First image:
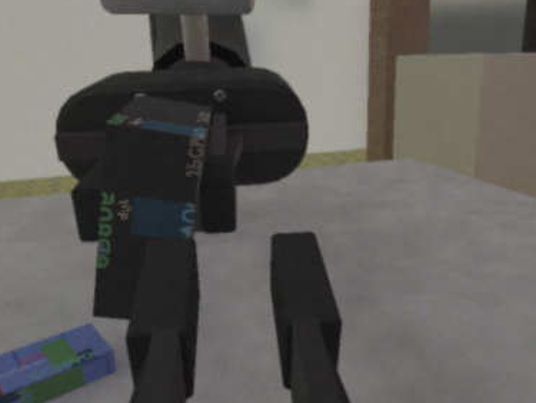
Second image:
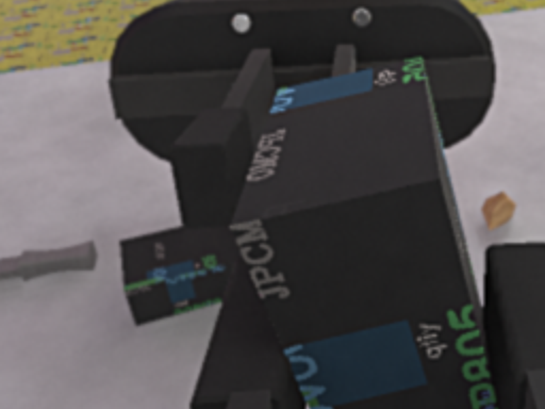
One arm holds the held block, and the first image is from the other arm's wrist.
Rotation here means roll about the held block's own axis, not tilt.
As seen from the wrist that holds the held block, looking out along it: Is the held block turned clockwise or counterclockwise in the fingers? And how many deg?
counterclockwise, 12°
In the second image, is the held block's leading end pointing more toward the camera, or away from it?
away
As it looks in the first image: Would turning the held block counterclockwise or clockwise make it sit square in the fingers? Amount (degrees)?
counterclockwise, 12°
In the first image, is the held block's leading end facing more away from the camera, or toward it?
toward
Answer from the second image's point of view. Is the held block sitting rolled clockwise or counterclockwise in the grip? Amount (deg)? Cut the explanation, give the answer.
counterclockwise, 12°
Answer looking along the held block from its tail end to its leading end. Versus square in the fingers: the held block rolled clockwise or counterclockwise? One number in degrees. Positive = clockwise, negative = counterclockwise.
-12
